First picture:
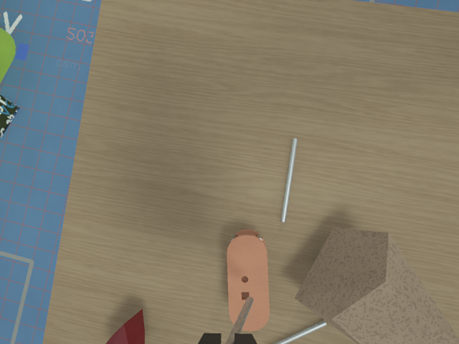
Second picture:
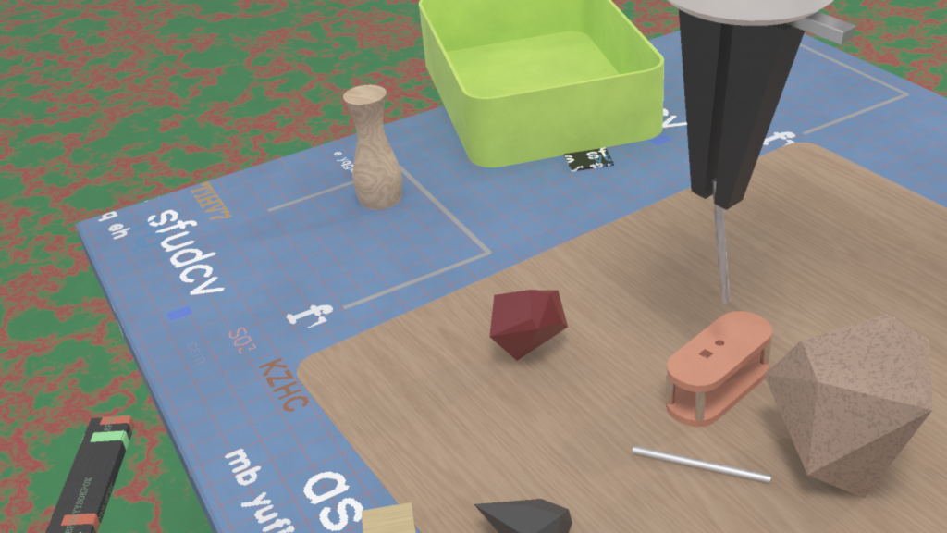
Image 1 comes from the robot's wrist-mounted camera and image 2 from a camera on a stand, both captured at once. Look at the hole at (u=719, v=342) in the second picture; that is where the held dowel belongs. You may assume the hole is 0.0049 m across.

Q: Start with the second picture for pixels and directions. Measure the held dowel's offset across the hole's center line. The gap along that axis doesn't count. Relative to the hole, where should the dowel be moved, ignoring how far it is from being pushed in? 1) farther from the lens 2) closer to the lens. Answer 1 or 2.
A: 1

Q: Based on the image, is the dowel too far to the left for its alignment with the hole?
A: No

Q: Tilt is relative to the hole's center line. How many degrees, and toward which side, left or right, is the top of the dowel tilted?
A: 7 degrees, left

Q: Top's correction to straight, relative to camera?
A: 5° toward the camera.
